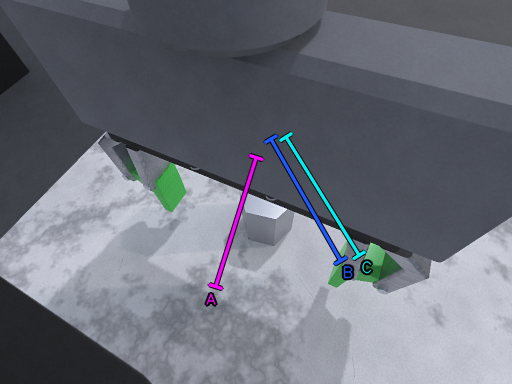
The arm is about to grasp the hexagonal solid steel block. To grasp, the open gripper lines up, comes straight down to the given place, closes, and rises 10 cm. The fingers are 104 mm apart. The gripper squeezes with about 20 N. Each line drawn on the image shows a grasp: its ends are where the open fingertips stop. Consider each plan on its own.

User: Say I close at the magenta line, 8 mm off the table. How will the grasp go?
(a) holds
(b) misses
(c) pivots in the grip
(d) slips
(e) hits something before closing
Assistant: d

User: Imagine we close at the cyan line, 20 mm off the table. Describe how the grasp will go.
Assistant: The fingers miss it, and close on air.
